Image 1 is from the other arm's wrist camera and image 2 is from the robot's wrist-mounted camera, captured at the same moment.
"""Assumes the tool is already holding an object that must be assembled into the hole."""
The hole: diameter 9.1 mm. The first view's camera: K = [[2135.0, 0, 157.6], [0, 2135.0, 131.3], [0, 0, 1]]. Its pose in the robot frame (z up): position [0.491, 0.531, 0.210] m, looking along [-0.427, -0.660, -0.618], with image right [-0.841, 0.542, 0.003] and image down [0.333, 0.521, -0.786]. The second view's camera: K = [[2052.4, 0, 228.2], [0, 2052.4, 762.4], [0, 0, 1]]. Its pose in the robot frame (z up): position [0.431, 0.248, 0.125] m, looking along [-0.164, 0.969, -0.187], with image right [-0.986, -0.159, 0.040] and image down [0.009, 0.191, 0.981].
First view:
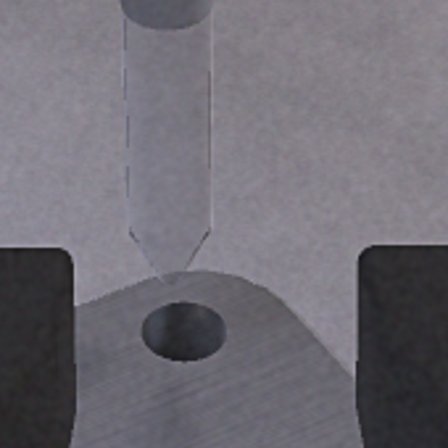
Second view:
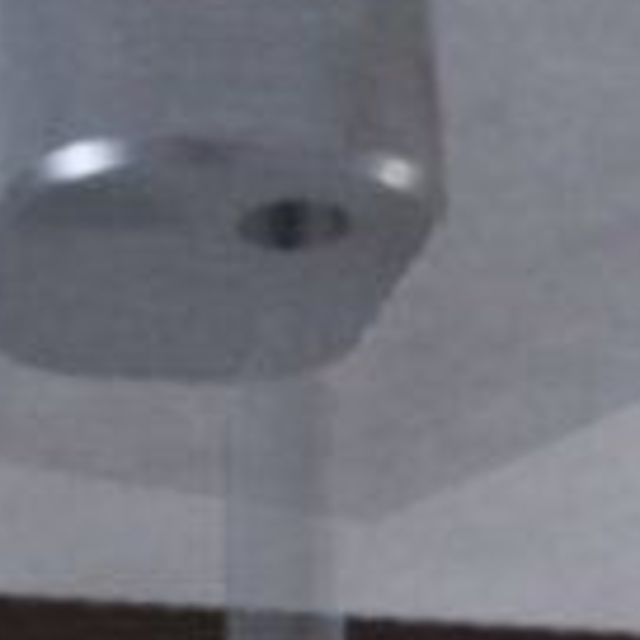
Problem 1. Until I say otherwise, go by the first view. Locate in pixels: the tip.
[170, 277]

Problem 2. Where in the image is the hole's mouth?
[184, 331]

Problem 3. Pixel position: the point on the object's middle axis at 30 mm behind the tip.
[167, 51]

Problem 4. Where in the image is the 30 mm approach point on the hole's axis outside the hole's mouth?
[187, 106]

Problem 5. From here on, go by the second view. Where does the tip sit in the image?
[283, 314]

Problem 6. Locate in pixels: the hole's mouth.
[294, 225]

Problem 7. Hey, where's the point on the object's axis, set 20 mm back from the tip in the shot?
[283, 565]

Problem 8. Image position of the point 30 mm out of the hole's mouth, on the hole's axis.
[312, 593]

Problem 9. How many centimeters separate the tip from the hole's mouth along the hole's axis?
0.78 cm

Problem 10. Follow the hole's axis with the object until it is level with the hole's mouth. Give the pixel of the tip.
[279, 220]

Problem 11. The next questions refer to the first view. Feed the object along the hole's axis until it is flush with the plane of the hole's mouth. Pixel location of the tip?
[169, 332]

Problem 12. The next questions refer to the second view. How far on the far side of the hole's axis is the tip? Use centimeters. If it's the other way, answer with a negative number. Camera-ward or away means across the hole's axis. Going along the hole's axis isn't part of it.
-0.10

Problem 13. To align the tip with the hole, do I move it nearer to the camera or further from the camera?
further

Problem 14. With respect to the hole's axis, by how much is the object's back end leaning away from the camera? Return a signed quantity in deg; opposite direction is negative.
2

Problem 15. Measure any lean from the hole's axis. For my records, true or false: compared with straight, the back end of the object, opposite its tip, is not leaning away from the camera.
False
